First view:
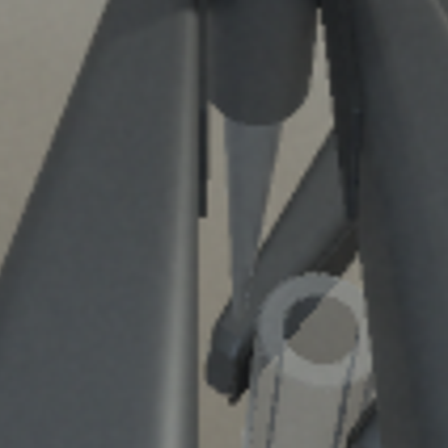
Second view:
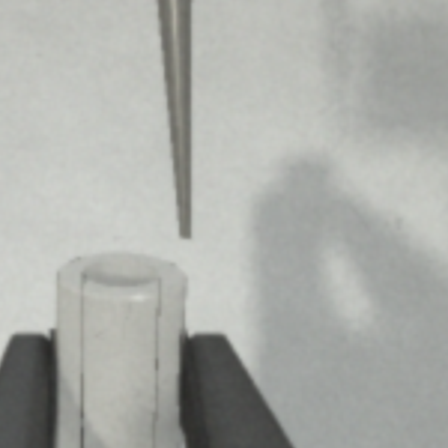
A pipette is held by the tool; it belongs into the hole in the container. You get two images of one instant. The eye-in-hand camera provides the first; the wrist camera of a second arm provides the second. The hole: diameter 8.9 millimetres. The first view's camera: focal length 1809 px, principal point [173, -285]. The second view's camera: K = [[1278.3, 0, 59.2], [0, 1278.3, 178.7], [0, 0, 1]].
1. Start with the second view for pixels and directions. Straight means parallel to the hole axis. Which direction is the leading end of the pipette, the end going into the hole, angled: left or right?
right
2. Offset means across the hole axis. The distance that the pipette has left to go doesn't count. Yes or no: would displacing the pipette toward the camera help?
Yes
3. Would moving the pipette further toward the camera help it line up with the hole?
Yes
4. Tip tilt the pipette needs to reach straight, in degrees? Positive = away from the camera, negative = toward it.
+8°
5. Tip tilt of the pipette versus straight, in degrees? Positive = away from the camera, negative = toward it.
-8°
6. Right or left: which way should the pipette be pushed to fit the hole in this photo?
It should be pushed to the left.
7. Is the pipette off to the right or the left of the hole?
It's off to the right.
